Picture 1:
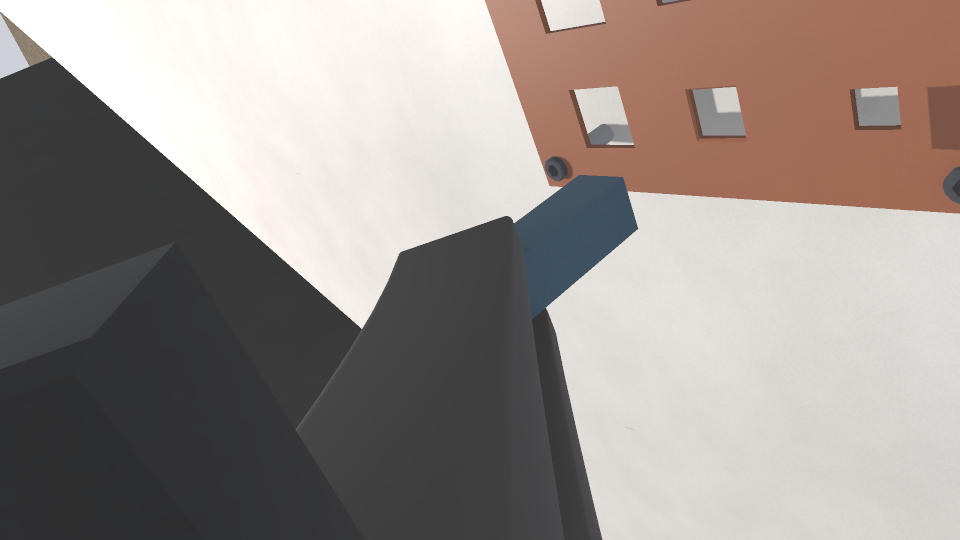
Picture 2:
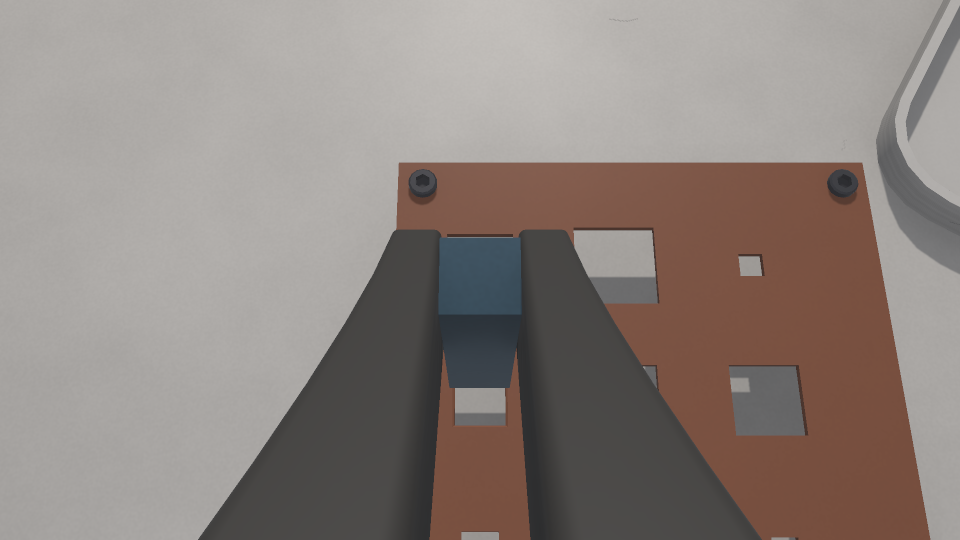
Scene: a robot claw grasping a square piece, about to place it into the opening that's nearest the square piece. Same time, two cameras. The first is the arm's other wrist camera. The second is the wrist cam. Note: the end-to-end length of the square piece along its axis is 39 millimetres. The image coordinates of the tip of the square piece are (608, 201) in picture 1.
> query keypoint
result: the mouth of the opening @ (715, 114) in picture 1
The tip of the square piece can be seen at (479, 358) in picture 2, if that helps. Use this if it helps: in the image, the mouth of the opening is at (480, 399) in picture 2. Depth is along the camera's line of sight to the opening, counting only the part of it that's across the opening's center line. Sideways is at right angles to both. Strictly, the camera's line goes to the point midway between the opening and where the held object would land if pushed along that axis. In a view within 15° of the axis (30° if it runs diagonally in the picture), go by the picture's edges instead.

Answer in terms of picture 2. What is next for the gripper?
It's lined up and straight, so push it straight in.
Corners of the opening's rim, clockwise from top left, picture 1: (687, 91), (734, 87), (745, 139), (698, 139)
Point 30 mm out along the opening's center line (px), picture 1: (617, 193)
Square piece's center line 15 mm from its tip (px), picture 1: (549, 248)
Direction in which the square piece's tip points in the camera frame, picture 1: [0.70, -0.54, 0.46]
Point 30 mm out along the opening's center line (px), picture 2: (480, 362)
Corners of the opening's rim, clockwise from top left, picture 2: (455, 374), (505, 374), (505, 424), (454, 424)
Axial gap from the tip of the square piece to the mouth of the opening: 3.27 cm
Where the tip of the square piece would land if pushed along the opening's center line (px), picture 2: (479, 399)
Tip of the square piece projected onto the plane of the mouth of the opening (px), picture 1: (716, 115)

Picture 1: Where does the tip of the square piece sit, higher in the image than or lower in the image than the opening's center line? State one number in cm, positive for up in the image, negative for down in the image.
-0.01
